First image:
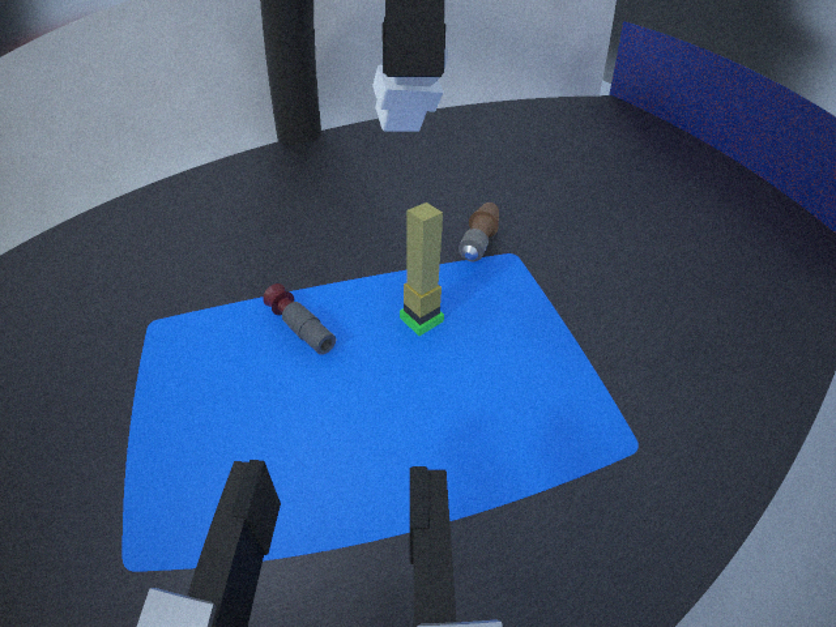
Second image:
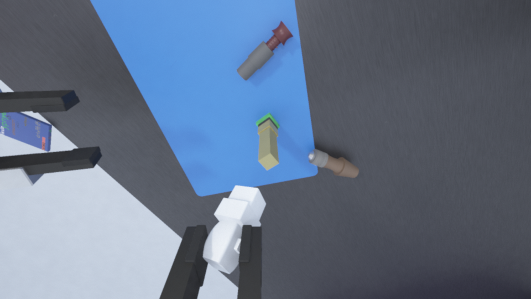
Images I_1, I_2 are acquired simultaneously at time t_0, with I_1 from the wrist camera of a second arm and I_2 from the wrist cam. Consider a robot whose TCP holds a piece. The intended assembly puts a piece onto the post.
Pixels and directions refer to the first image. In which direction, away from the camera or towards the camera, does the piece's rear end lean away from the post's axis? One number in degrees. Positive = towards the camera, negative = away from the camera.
+21
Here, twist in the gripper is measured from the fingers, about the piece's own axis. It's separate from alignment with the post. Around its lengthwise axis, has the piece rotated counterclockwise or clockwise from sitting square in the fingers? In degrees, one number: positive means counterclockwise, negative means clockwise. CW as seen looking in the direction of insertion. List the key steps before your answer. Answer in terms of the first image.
Across its leading end, its midline runs from (378, 118) to (415, 119)
Square in the fingers, that would run from (378, 114) to (415, 122)
So it's rolled about 18° counterclockwise
Answer: +18
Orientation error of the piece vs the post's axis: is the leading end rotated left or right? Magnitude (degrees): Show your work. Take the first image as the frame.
Leading end at (397, 118)
20 mm back along its center line: (406, 90)
If it were straight, that would be at (396, 83)
The difference has a component of 10.1 px right
At about 2.0 px/mm, that's 10.1 / 2.0 = 5.0 mm
Its rear end leans asin(5.0 / 20) = 14° that way, so its leading end points left
Answer: left, 14 degrees
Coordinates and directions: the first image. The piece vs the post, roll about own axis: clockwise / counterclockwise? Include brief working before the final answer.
Across its leading end, its midline runs from (378, 118) to (415, 119)
Matched to the post, that would run from (381, 123) to (412, 114)
So it's rolled about 21° clockwise
Answer: clockwise
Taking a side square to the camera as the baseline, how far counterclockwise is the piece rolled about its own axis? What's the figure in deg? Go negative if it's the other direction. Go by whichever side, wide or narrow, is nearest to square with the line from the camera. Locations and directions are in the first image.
+24
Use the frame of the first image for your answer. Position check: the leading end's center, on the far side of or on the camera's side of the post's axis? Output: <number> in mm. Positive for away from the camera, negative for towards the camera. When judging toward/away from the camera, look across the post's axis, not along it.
-15.4
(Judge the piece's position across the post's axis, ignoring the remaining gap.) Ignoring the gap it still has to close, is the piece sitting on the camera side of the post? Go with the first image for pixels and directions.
Yes
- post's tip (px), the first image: (425, 211)
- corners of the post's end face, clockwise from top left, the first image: (407, 210), (426, 202), (443, 212), (423, 221)
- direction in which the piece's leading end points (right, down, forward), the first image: [-0.26, 0.36, 0.90]
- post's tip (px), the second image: (268, 162)
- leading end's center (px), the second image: (250, 194)
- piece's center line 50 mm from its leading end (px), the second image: (218, 261)
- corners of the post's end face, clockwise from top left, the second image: (258, 160), (270, 153), (279, 163), (267, 170)
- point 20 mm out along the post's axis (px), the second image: (268, 173)
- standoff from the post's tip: 68.9 mm
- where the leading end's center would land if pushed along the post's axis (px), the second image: (254, 148)
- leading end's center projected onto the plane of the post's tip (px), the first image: (398, 224)
